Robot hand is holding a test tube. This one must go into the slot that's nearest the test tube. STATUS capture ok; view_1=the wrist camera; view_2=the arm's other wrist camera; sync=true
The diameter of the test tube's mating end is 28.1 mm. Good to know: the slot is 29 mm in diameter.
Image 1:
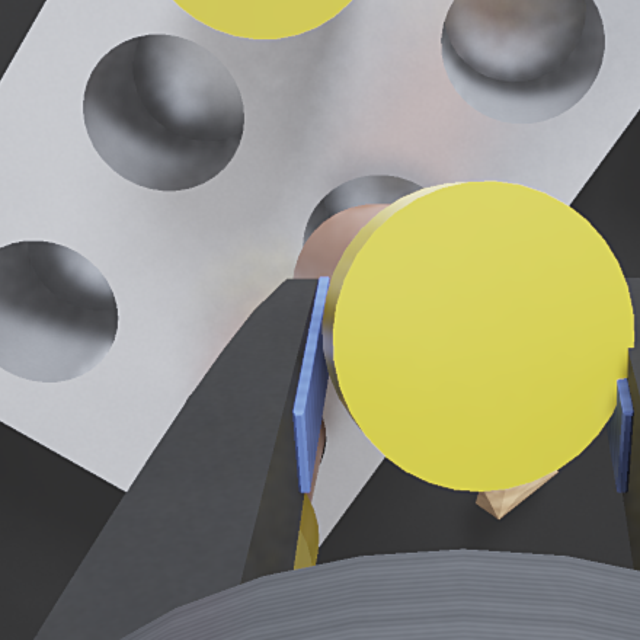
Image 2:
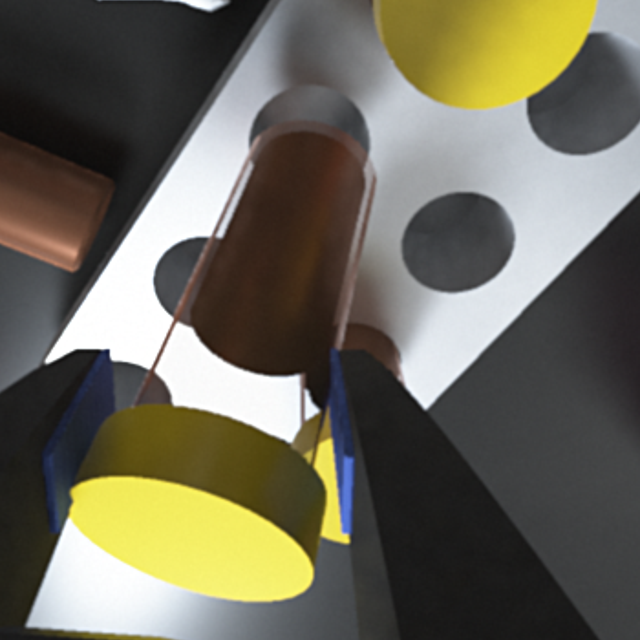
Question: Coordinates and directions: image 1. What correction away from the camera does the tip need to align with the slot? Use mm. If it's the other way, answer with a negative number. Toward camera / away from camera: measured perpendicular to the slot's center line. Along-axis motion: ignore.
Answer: 0
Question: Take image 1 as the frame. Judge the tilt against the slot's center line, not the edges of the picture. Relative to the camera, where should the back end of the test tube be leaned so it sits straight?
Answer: Away from the camera
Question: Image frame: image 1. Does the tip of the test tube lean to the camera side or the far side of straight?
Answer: It leans to the far side, by 19.5°.
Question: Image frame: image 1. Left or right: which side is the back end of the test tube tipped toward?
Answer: Right
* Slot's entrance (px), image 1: (380,249)
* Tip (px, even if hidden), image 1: (374,286)
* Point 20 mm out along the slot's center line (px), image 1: (373,289)
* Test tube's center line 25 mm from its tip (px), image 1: (399,297)
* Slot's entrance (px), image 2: (309,145)
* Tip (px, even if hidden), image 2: (311,173)
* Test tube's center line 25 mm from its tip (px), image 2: (284,253)
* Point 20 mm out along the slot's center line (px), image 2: (311,176)
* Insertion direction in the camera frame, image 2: [0.00, -0.44, 0.90]
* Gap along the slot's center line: 18 mm
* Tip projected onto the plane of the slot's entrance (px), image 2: (309,145)
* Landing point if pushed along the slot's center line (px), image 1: (380,249)
